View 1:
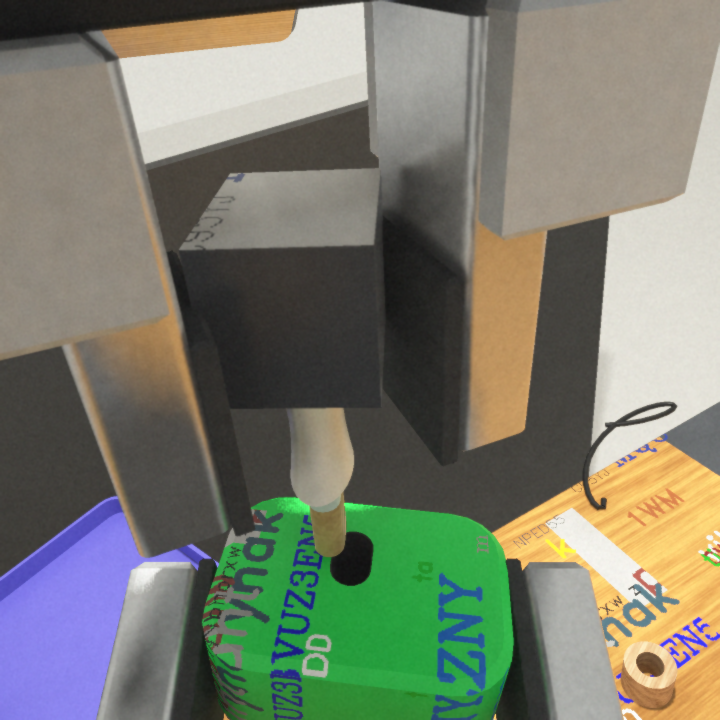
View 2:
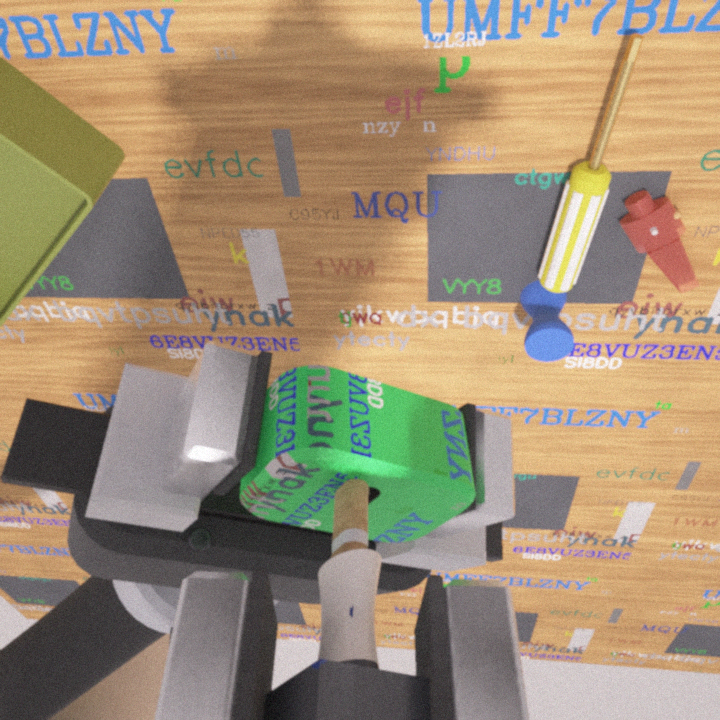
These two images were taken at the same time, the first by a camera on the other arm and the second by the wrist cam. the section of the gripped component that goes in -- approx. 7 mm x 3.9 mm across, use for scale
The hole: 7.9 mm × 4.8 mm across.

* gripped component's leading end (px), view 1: (331, 536)
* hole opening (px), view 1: (352, 557)
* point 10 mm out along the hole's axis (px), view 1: (353, 504)
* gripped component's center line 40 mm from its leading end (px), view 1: (297, 255)
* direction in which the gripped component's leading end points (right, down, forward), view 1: [0.06, 0.83, 0.56]
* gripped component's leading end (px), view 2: (351, 489)
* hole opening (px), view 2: (359, 497)
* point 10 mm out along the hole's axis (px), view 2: (362, 558)
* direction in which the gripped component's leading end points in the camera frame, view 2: [0.02, -0.75, 0.66]
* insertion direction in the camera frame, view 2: [-0.04, -0.79, 0.61]
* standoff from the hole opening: 0 mm
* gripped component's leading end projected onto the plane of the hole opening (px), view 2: (351, 487)
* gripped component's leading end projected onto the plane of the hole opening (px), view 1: (331, 538)
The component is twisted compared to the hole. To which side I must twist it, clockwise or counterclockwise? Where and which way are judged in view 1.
Clockwise
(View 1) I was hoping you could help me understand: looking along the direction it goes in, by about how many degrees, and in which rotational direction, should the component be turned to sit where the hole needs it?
3° clockwise
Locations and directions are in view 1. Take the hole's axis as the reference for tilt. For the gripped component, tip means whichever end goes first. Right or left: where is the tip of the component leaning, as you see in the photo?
right
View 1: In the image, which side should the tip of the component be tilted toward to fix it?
Left
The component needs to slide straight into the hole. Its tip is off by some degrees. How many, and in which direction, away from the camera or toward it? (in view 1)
2 degrees, toward the camera.
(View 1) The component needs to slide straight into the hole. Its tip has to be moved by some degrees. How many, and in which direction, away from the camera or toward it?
2 degrees, away from the camera.
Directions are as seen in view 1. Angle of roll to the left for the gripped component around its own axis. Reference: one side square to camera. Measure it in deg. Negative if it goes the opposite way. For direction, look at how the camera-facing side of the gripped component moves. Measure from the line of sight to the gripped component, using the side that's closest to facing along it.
11
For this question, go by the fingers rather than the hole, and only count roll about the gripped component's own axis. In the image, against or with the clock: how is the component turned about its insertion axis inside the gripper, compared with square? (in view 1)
with the clock
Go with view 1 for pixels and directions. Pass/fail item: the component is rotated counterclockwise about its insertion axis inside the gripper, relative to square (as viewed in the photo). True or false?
False
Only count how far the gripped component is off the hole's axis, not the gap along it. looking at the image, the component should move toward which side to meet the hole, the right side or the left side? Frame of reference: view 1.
the right side
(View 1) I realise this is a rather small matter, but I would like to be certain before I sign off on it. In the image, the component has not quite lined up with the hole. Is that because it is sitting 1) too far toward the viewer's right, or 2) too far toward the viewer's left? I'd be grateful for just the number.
2
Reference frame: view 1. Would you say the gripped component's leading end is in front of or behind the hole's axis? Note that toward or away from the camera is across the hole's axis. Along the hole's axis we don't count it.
behind
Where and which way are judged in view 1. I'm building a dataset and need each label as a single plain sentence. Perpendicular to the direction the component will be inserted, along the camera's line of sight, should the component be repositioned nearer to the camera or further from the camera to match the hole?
It should be repositioned nearer to the camera.
